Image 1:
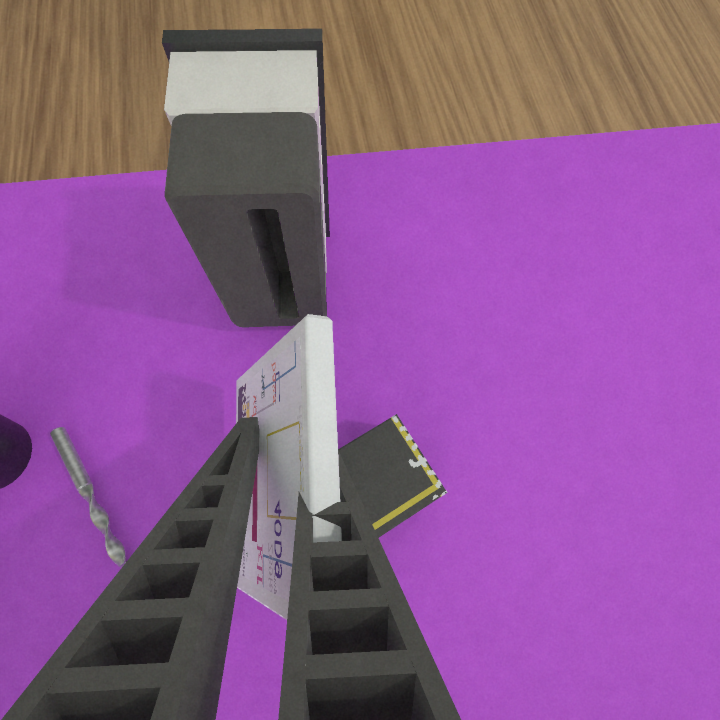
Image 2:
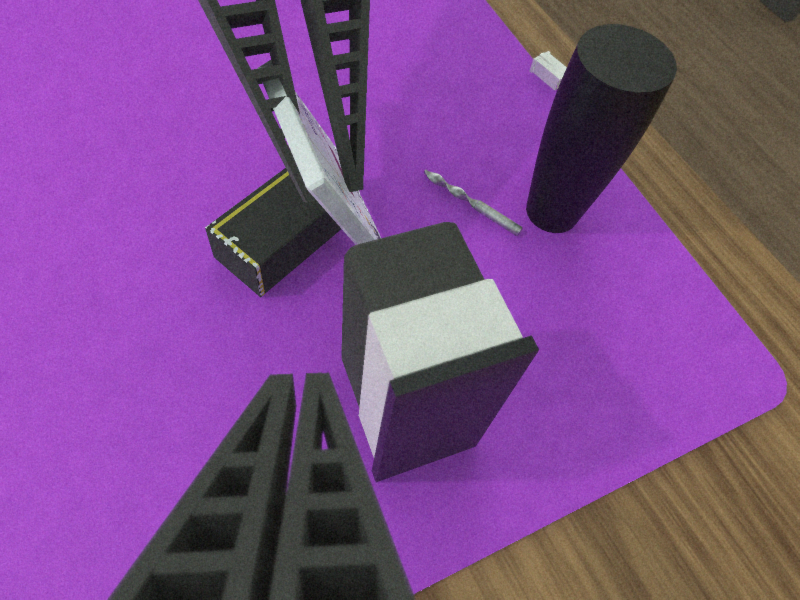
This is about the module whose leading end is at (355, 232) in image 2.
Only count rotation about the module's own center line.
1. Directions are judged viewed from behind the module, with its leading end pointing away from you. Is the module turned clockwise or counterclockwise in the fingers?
clockwise
